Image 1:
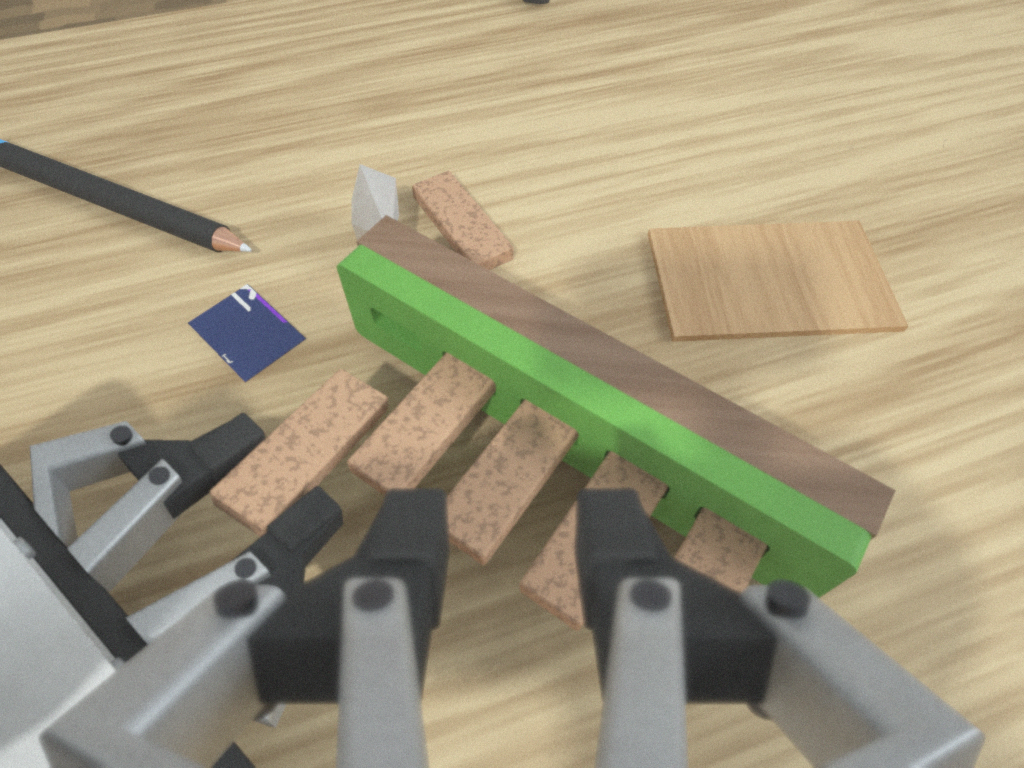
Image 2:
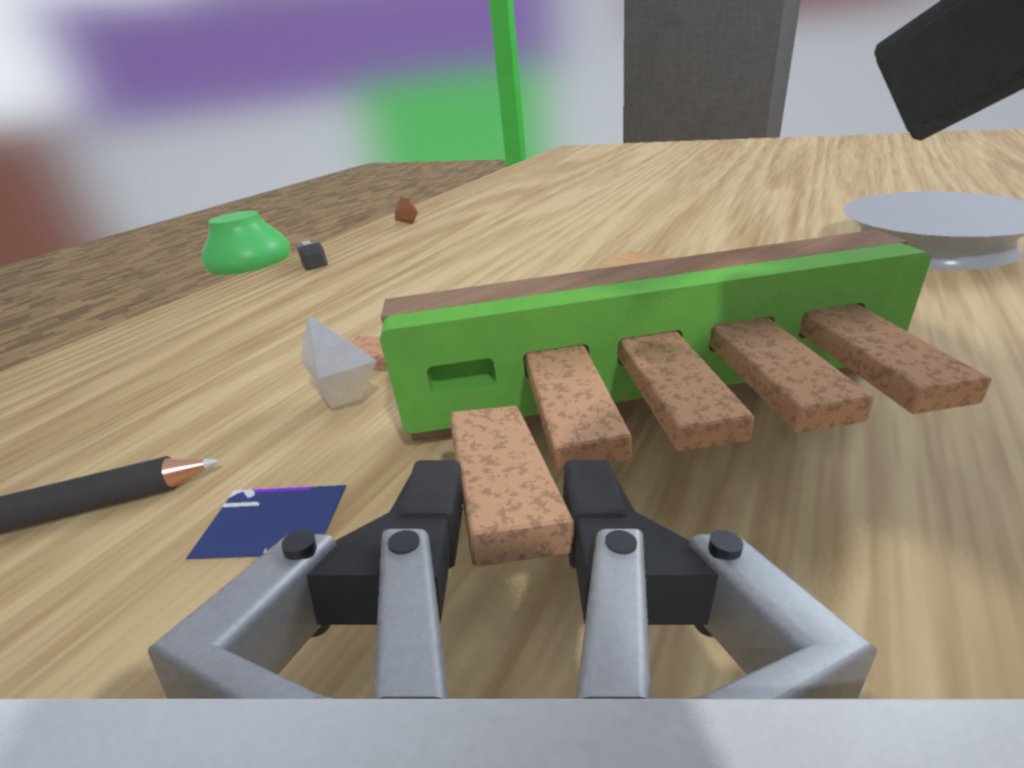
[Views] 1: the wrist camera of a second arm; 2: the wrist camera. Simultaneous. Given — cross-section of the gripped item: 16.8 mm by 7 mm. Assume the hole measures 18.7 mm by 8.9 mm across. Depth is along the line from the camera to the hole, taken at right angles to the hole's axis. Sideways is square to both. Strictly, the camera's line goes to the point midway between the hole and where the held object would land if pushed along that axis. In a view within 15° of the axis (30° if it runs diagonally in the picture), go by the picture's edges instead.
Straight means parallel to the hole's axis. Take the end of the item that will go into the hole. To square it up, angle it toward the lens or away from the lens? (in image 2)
Toward the lens

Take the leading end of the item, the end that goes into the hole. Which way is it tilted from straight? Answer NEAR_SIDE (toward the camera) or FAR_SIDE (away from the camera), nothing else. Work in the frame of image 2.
FAR_SIDE

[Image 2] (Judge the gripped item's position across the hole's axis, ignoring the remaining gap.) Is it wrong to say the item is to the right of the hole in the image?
No

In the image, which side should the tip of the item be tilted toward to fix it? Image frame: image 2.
Right

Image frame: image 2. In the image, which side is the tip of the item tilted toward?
Left

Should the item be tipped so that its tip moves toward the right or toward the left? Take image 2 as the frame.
Its tip should move toward the right.

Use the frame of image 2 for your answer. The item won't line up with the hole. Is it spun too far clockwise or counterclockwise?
It's spun 6° too far clockwise.

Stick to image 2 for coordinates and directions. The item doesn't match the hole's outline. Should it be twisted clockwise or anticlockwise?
anticlockwise

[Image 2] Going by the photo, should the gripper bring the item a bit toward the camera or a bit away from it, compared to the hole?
A bit toward the camera, 2 mm.

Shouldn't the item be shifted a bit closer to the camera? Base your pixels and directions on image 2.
Yes

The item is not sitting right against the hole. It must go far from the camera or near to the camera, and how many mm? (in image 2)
Near to the camera, by 2 mm.
